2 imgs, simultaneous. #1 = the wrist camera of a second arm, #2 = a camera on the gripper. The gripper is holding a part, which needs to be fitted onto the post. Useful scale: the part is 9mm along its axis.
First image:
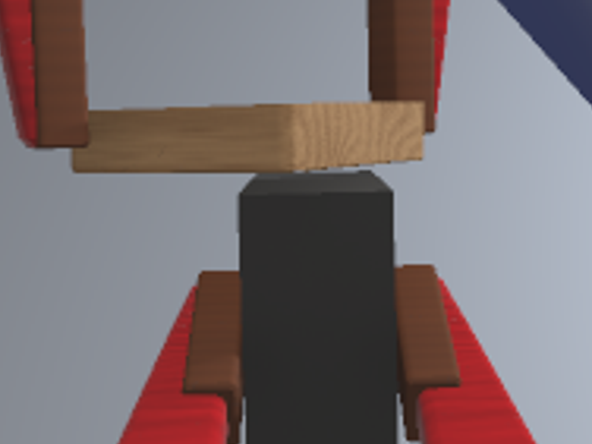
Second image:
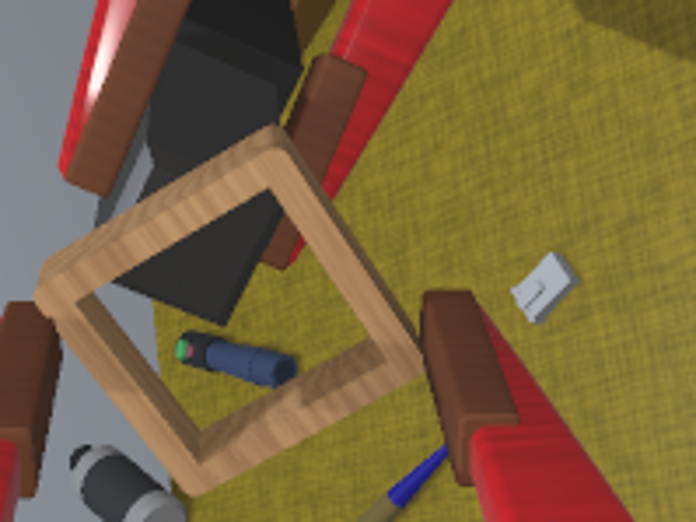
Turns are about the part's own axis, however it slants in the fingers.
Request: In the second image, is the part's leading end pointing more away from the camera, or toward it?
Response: Away
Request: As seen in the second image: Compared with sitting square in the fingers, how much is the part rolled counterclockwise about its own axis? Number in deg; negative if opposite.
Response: 31
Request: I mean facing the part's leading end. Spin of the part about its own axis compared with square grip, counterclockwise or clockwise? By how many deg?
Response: 31° clockwise
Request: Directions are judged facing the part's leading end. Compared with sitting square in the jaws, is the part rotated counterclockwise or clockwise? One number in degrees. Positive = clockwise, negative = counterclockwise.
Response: 31
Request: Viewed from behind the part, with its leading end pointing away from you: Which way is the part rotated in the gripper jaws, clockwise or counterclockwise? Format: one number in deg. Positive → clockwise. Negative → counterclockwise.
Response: -31
